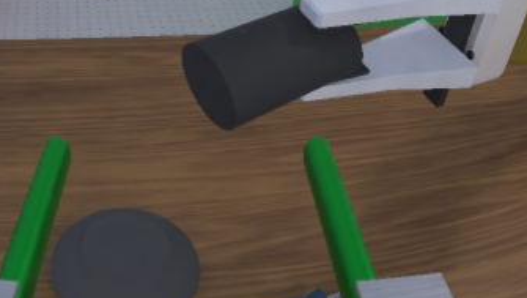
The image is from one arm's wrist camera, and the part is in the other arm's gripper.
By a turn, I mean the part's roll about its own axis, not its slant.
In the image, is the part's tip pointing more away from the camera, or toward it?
toward

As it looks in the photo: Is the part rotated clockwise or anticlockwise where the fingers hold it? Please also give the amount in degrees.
25 deg clockwise

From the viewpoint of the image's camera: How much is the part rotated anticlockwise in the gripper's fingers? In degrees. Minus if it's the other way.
-25

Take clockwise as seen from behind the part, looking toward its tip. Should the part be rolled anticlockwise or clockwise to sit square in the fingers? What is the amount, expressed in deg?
25 deg clockwise

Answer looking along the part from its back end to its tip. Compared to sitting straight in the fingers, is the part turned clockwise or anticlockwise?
anticlockwise
